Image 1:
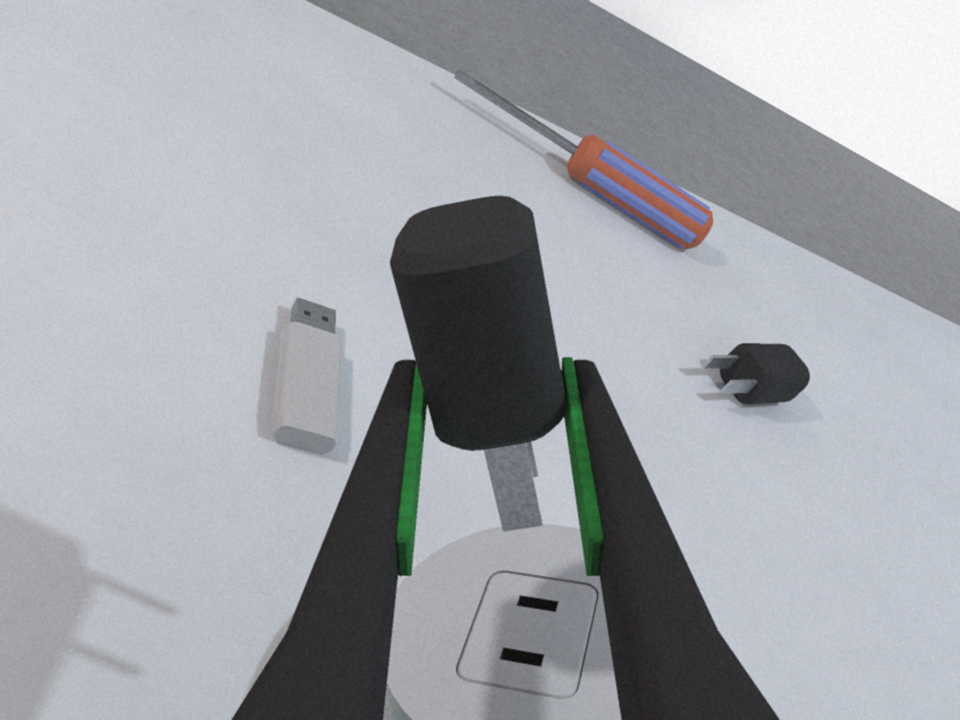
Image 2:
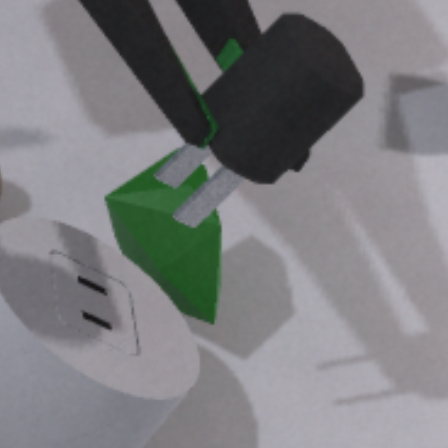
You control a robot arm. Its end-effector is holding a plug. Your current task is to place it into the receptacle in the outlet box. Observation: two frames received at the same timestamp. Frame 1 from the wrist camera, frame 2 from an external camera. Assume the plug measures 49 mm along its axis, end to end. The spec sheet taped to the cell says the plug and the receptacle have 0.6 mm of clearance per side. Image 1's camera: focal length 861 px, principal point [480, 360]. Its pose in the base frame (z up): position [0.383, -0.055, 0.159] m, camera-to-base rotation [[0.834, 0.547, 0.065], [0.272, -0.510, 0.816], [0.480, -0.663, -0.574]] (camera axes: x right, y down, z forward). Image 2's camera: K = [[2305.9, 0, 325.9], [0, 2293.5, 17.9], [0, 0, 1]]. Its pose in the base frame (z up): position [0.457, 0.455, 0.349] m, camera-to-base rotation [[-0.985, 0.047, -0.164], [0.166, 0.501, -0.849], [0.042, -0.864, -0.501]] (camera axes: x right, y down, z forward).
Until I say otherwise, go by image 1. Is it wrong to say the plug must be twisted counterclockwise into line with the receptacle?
Yes

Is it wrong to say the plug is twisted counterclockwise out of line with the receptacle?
No

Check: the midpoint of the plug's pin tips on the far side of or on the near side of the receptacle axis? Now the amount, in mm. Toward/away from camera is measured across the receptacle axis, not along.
Near side, 1 mm

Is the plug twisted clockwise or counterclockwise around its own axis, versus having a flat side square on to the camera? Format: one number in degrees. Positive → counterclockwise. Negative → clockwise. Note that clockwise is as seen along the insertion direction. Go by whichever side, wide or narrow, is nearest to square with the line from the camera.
-6

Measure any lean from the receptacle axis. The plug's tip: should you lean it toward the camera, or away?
away

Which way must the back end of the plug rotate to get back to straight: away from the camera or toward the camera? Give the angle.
Toward the camera, 2°
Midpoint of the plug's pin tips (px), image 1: [521, 501]
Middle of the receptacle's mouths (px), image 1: [530, 629]
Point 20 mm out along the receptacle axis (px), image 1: [525, 547]
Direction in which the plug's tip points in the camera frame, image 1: [0.19, 0.86, 0.47]
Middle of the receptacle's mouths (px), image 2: [94, 302]
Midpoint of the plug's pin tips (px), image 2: [173, 201]
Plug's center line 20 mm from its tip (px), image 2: [236, 140]
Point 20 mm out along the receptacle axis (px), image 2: [146, 238]
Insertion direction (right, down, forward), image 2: [-0.59, 0.74, 0.32]
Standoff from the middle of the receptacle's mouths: 31 mm
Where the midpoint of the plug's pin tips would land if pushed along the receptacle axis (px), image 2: [94, 301]
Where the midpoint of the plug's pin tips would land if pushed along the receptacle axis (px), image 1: [529, 631]

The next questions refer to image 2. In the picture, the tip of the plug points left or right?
left

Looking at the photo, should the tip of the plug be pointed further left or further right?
It should be pointed further right.
